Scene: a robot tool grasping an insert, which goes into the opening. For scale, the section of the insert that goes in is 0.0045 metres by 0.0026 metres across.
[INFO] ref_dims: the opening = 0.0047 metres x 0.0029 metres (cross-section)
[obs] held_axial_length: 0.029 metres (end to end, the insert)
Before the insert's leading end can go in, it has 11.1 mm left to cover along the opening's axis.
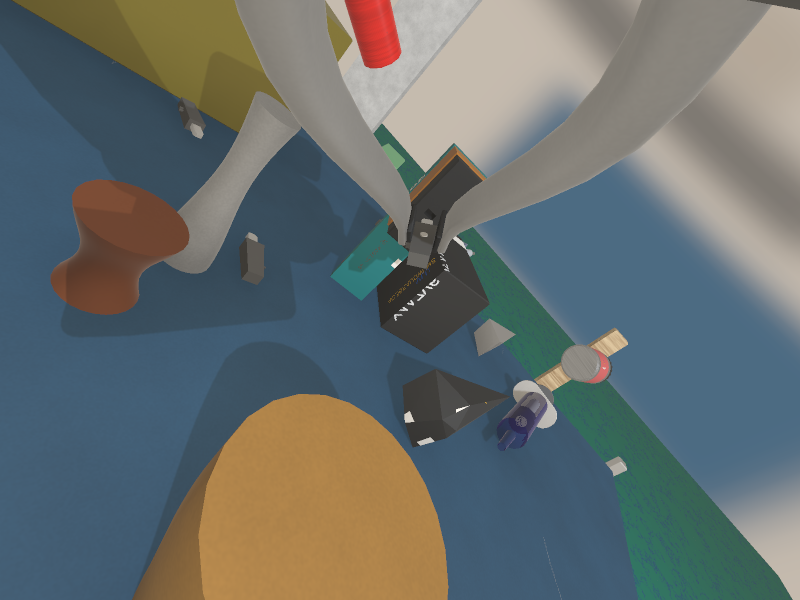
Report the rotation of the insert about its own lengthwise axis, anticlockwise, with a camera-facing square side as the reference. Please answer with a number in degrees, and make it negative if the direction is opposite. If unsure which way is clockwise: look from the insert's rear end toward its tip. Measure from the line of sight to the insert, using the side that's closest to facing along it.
2

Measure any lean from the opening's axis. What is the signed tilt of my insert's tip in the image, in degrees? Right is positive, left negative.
7°

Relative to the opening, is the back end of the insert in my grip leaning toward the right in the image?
No

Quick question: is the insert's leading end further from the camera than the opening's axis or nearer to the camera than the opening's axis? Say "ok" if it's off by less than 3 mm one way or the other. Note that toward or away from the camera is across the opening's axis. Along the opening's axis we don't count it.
ok

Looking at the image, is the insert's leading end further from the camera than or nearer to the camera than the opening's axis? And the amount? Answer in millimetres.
1 mm nearer

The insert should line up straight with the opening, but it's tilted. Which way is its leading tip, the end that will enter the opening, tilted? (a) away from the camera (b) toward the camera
b

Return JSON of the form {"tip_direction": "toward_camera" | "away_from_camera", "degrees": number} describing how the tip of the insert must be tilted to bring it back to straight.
{"tip_direction": "away_from_camera", "degrees": 7}

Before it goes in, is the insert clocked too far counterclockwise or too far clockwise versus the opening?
counterclockwise

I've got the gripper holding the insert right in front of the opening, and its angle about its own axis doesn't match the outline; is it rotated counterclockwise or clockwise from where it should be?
It's rotated 33° counterclockwise from where it should be.

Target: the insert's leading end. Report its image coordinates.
[427, 221]

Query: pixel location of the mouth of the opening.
[430, 214]

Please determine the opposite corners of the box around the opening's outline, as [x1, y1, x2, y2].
[423, 208, 436, 220]

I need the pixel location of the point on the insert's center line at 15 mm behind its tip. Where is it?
[422, 239]

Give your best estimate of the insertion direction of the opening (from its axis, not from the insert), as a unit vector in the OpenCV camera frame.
[0.05, -0.52, 0.85]

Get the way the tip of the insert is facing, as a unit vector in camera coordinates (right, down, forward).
[0.17, -0.61, 0.77]

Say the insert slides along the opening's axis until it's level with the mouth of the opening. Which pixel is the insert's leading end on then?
[427, 212]

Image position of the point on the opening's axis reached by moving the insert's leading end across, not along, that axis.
[430, 223]
